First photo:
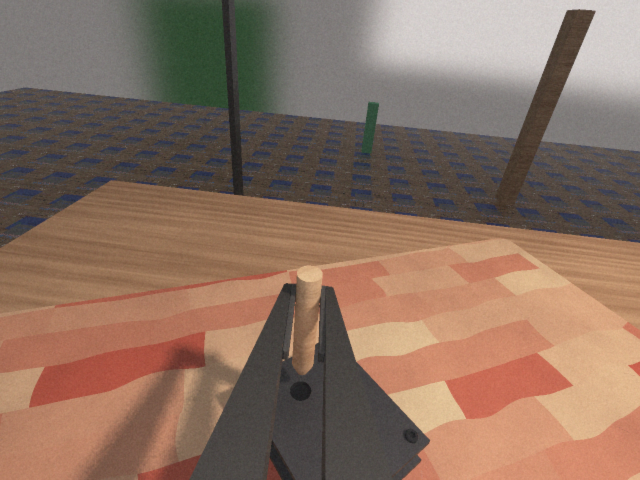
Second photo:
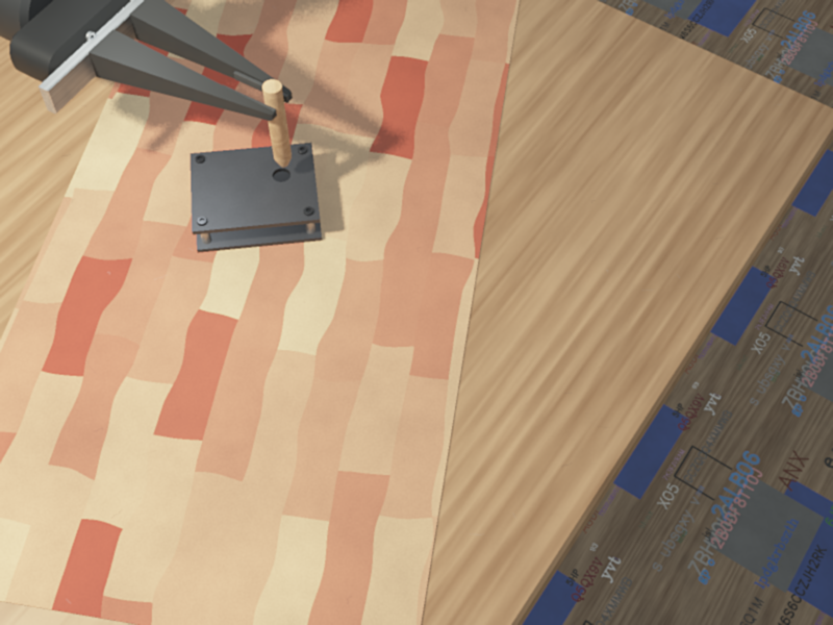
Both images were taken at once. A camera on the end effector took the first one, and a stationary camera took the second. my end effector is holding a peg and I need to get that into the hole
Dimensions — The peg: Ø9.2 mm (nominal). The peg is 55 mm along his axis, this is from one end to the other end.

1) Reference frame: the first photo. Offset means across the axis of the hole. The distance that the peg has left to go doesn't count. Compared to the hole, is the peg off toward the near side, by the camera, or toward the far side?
Toward the far side, 3 mm.
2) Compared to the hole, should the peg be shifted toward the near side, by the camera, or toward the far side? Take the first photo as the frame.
Toward the near side, 3 mm.
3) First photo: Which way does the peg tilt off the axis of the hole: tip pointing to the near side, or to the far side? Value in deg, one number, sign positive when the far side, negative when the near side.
1
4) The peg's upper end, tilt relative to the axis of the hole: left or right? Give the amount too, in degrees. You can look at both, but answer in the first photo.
0°
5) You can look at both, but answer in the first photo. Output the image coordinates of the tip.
(302, 370)
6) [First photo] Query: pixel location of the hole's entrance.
(300, 390)
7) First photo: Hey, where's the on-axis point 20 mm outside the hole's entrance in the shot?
(302, 362)
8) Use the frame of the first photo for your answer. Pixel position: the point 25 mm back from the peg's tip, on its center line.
(305, 331)
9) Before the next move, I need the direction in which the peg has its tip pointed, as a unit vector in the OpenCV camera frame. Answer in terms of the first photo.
[-0.08, 0.83, 0.55]
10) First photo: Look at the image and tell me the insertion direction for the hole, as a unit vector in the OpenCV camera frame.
[-0.07, 0.84, 0.53]
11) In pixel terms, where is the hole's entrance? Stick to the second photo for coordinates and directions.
(281, 175)
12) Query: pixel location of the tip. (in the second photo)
(284, 163)
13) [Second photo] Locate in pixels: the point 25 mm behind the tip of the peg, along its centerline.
(278, 130)
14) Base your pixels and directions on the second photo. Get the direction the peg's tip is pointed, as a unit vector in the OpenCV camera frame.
[0.00, 0.55, 0.84]
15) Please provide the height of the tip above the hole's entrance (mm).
11
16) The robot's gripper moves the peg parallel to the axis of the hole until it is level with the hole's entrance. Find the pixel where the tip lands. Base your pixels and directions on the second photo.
(285, 177)
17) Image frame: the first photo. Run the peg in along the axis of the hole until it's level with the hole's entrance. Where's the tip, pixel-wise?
(300, 385)
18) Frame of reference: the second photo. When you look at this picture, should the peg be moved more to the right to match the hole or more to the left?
left
